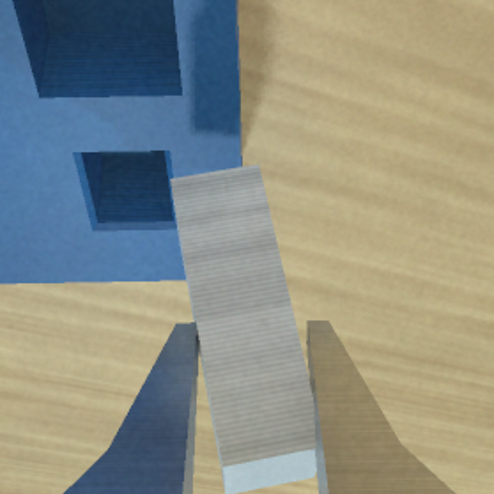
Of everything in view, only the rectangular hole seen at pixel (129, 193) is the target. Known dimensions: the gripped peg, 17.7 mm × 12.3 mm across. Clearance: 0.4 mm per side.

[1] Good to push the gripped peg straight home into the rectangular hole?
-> No. Tilt the gripped peg's rear end 11 degrees left and 9 degrees towards the camera, pivoting on its tip. Shift the gripped peg 13.4 mm left and 13.4 mm away from the camera. Then push it straight in.
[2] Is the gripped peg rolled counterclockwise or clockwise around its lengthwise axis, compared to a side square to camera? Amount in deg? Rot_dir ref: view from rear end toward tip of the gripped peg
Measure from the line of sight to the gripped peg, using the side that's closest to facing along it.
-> clockwise, 4 degrees
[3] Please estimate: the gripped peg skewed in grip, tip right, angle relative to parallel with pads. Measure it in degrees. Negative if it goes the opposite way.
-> -10
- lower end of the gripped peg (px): [216, 202]
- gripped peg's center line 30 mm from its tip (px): [257, 400]
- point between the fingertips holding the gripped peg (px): [252, 332]
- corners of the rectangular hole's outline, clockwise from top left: [80, 156], [164, 155], [173, 226], [97, 227]
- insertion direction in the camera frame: [-0.02, -0.81, 0.59]
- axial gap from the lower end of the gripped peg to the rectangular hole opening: 11.6 mm
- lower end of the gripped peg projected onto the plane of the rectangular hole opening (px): [216, 142]
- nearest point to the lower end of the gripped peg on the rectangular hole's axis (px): [124, 251]
